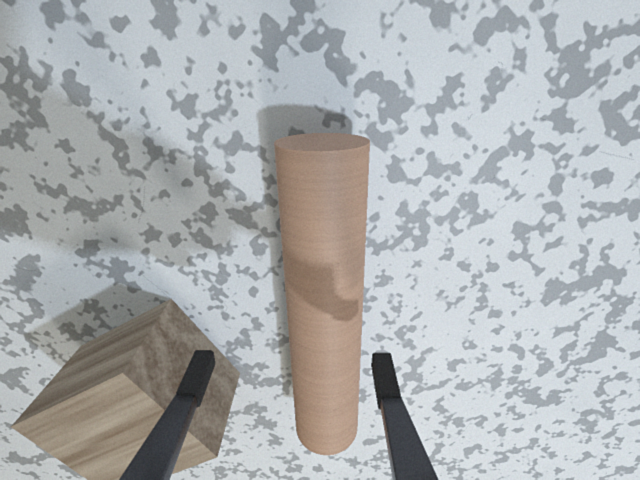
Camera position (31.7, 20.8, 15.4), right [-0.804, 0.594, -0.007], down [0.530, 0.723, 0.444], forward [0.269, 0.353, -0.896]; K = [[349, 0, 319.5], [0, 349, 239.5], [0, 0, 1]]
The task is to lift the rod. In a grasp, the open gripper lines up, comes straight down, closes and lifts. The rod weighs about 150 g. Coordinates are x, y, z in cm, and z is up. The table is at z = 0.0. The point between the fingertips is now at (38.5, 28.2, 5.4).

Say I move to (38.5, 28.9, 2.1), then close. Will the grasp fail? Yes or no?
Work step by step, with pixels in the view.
Open fingertips: (244, 313) and (370, 315)
Their height above the table: 2.1 cm
Way in: clear.
The fingers overlap it by 1.5 cm from their tips.
Width at the pads: 3.5 cm
Once gripped, the pads press on it about 10° from head-on.
Weight: about 150 g
Center of mass: (324, 313), 0.2 cm horizontally from the middle of where it's gripped
The pads can hold that.
Answer: No

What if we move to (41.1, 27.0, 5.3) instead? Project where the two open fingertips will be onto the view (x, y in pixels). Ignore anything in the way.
(147, 364) and (299, 366)

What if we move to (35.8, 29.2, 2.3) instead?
(293, 292) and (425, 293)
